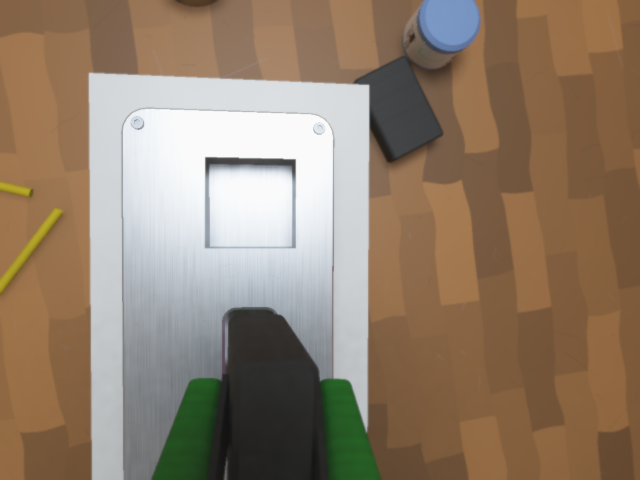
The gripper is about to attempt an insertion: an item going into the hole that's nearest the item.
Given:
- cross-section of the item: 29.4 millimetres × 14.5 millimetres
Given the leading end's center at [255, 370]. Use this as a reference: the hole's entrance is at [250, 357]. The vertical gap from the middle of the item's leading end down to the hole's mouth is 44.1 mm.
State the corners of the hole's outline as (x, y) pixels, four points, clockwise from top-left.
[224, 310], [276, 309], [276, 403], [224, 405]
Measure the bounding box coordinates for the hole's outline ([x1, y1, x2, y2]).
[224, 309, 276, 405]
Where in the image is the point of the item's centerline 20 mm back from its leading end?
[263, 399]
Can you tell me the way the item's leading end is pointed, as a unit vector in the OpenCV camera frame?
[-0.21, -0.04, 0.98]
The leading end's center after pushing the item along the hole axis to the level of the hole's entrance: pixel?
[255, 333]
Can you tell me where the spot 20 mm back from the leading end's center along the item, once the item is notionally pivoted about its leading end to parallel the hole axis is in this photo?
[256, 398]
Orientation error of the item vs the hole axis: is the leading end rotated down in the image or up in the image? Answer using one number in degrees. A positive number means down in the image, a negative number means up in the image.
-1
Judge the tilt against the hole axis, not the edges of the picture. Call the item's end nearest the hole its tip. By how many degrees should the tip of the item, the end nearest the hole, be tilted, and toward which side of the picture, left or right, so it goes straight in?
4° to the right
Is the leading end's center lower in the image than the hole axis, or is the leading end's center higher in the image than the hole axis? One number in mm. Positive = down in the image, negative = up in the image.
-8.0
